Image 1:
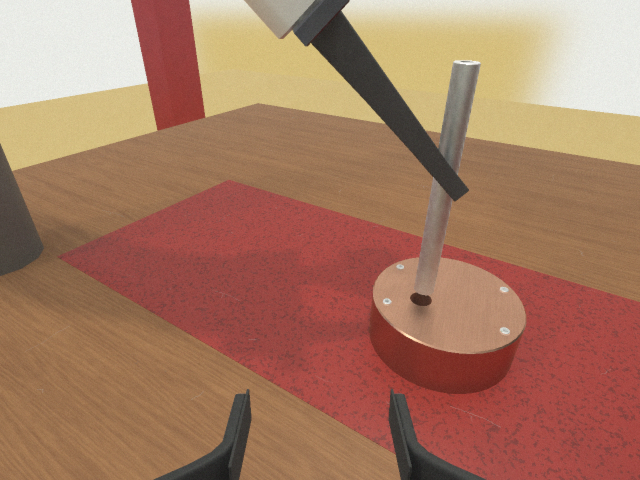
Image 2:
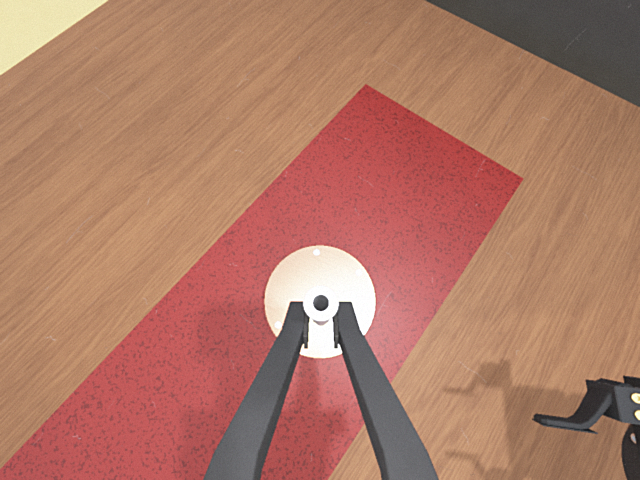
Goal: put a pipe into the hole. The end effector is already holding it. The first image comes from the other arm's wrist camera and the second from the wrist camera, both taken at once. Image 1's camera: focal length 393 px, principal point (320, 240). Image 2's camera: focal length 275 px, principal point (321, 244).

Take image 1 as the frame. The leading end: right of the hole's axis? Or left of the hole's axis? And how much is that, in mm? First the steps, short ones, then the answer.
Leading end at (423, 289), hole at (420, 299)
Gap along the axis ≈ 8.5 mm
Pushed straight in, it lands at (422, 299)
Its miss has a component of 1.1 px right
Scale that way ≈ 1.57 px/mm
Offset = 1.1 / 1.57 = 0.7 mm
Answer: 0.7 mm right
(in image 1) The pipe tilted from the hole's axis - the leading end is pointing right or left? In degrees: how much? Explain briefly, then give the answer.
Leading end at (423, 289)
50 mm back along its center line: (436, 221)
If it were straight, that would be at (436, 221)
The difference has a component of 0.4 px right
At about 1.78 px/mm, that's 0.4 / 1.78 = 0.2 mm
Its back end leans asin(0.2 / 50) = 0° that way
Answer: 0°
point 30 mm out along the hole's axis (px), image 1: (427, 261)
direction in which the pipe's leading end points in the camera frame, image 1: [-0.01, 0.86, 0.52]
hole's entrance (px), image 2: (320, 319)
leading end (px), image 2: (321, 318)
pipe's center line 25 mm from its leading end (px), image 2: (321, 317)
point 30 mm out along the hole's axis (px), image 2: (320, 318)
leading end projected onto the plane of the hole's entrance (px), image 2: (321, 318)
